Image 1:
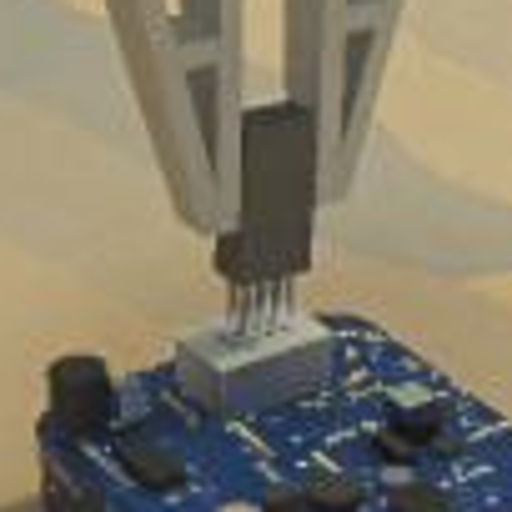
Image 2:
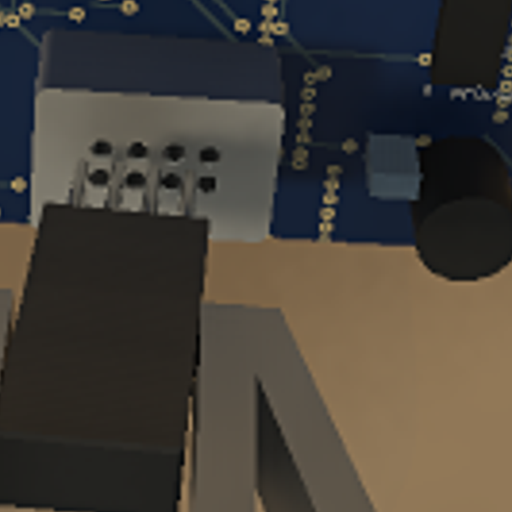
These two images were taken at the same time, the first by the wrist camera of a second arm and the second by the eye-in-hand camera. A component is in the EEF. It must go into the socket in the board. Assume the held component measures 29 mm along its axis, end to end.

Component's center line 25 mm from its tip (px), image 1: [268, 144]
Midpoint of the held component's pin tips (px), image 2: [135, 184]
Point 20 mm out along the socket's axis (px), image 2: [151, 354]
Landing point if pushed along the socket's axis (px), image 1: [260, 329]

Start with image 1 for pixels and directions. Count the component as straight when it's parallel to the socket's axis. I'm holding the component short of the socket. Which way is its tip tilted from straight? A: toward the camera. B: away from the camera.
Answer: A

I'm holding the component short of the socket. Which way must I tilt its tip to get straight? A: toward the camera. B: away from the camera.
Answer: B

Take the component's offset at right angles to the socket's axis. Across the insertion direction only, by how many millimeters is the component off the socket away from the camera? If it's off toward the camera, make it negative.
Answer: +1.0 mm

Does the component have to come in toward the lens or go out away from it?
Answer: in
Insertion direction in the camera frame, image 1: [-0.04, 0.86, 0.51]
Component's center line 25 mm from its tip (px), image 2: [93, 429]
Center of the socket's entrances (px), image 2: [155, 167]
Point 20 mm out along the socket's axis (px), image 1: [248, 198]
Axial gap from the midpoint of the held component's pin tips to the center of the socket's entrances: 1.7 mm
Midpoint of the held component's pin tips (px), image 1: [259, 318]
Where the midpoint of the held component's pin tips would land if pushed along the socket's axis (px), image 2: [135, 170]
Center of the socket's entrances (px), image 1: [252, 333]

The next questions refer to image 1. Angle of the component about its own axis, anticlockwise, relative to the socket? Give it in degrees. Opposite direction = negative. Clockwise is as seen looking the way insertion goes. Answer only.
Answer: 1

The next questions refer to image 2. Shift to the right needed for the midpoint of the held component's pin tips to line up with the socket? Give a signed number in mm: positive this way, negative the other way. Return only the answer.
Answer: 1.4

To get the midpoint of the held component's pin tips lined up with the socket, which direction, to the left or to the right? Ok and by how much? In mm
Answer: Right, 1.4 mm
